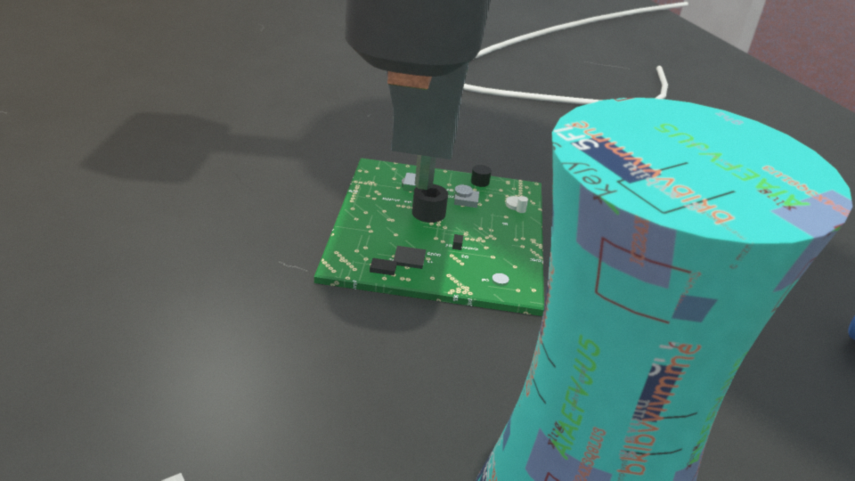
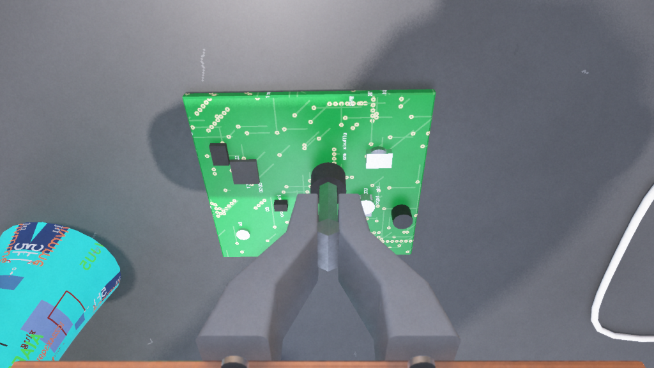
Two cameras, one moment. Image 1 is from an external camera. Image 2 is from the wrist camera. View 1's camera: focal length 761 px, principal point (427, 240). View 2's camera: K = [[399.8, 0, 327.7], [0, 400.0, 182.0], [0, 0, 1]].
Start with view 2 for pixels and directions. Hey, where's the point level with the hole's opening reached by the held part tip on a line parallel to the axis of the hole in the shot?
(328, 185)

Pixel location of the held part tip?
(328, 189)

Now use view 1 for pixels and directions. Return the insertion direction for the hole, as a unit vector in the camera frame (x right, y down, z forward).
[-0.09, 0.82, 0.57]

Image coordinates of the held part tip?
(423, 186)

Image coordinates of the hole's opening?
(431, 192)

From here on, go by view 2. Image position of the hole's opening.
(328, 191)

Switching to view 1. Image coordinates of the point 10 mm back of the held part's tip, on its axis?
(426, 162)

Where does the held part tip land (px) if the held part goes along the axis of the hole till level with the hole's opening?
(423, 191)

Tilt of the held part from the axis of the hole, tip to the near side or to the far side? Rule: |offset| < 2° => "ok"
ok

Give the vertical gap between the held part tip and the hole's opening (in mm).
2.2

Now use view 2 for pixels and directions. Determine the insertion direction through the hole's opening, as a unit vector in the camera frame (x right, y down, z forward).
[0.00, -0.60, 0.80]

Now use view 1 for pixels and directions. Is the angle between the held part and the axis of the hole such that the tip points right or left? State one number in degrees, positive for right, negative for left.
0

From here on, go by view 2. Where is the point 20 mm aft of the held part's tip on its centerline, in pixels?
(328, 229)

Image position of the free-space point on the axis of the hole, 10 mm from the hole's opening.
(328, 210)

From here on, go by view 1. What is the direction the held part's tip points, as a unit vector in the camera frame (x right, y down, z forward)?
[-0.09, 0.82, 0.57]

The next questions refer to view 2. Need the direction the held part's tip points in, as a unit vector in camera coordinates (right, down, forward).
[0.00, -0.60, 0.80]

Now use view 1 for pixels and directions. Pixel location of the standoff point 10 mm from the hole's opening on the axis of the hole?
(433, 168)
